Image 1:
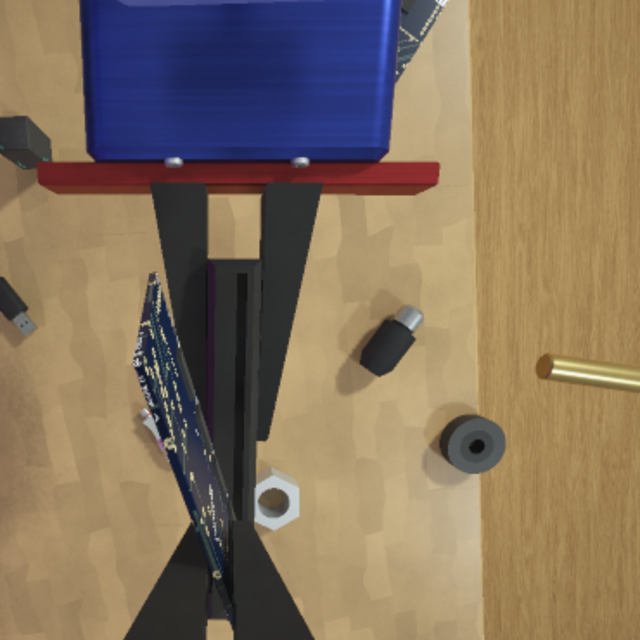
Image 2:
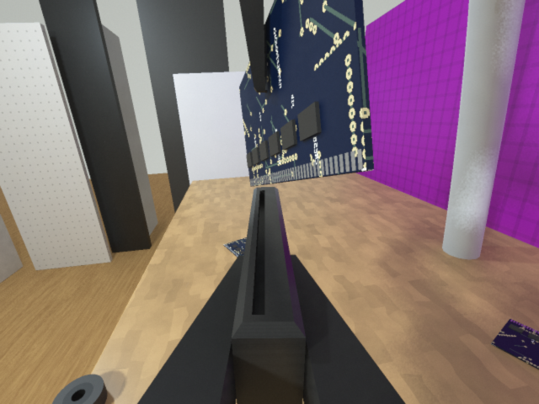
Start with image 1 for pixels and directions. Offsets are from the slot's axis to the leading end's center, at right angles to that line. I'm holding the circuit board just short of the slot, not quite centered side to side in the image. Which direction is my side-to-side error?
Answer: Leftward.
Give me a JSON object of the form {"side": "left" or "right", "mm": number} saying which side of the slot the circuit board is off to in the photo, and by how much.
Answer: {"side": "left", "mm": 7}
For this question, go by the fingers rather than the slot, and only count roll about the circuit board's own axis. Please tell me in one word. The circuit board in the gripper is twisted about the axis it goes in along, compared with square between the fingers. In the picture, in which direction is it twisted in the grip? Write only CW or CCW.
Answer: CCW
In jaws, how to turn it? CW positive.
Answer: +15.5°
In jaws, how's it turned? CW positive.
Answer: -15.5°
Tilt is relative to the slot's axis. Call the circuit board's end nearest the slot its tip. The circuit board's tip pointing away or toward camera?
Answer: toward
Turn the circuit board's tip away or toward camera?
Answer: away
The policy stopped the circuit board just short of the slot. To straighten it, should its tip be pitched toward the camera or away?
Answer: Its tip should be pitched away from the camera.
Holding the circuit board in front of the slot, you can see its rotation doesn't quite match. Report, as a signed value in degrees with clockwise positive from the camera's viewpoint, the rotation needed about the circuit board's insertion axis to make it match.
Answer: +16.1 degrees
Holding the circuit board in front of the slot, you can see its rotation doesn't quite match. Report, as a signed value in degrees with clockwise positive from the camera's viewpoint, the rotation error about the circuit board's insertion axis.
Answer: -16.1 degrees
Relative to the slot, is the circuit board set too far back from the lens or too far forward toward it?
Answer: Too far forward toward the lens, 3 mm.
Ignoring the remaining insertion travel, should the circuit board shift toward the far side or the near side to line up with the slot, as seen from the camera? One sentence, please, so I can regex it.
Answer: It should shift toward the far side.
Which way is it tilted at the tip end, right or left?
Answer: left
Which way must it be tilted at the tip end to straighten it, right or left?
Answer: right
